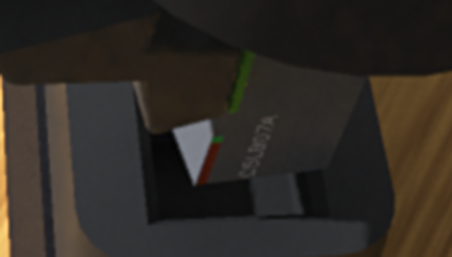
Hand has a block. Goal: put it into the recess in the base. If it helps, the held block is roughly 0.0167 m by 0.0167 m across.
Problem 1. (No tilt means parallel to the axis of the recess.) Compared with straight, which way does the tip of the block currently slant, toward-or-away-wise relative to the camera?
Toward the camera

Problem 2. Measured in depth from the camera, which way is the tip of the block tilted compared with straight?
Toward the camera

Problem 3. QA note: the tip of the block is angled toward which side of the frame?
Left

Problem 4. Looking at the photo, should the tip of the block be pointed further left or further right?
It should be pointed further right.

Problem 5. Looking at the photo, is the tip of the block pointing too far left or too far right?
It's pointing too far left.

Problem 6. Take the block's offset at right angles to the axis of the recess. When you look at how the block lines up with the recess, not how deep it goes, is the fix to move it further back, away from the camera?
No

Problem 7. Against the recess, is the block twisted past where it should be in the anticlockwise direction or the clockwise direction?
anticlockwise

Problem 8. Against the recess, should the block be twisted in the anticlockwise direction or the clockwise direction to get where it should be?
clockwise

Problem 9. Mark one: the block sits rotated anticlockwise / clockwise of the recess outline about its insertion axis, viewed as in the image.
anticlockwise
